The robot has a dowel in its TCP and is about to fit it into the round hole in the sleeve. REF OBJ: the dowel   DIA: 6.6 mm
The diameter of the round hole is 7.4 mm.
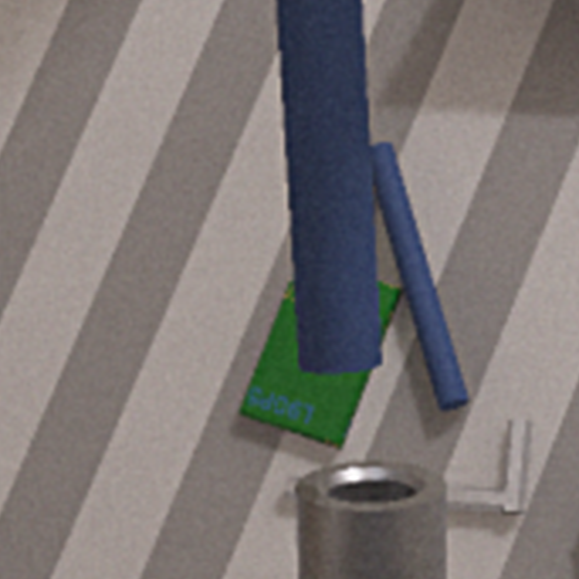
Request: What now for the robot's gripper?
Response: Tilt the dowel's rear end 2° right and 6° closer to the camera, pivoting on its leading end. Move the dowel 2.3 mm right and 3.8 mm farther from the camera. Then push it straight in.
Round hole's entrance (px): (371, 485)
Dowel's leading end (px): (340, 366)
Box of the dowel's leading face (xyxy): [299, 358, 382, 373]
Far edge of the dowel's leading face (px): (340, 359)
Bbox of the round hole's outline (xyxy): [326, 470, 415, 500]
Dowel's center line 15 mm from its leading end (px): (329, 173)
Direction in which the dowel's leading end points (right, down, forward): [0.05, 0.97, 0.23]

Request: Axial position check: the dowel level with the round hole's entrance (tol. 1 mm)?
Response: No
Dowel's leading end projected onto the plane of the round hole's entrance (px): (343, 500)
